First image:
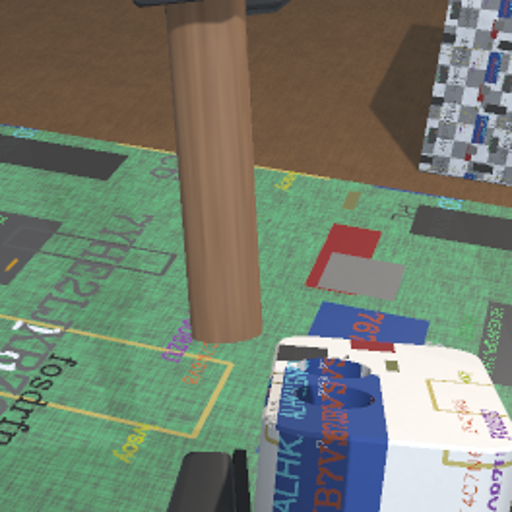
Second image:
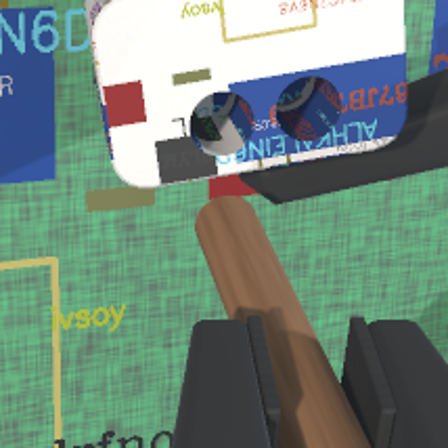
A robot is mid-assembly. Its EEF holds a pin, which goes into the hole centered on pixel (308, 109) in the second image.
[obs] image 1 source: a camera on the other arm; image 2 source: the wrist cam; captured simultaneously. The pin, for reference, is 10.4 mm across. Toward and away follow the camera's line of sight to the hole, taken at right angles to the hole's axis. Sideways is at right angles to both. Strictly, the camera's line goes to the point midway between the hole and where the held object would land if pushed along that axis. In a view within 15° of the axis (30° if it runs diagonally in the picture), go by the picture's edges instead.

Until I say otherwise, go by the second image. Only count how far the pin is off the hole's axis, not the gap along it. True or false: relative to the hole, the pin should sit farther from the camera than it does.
False

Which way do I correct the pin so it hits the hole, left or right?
right

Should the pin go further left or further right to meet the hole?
right

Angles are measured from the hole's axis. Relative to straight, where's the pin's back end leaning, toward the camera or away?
It's leaning away from the camera.

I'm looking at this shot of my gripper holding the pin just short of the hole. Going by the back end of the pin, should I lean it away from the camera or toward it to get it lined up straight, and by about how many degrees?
Toward the camera, 8°
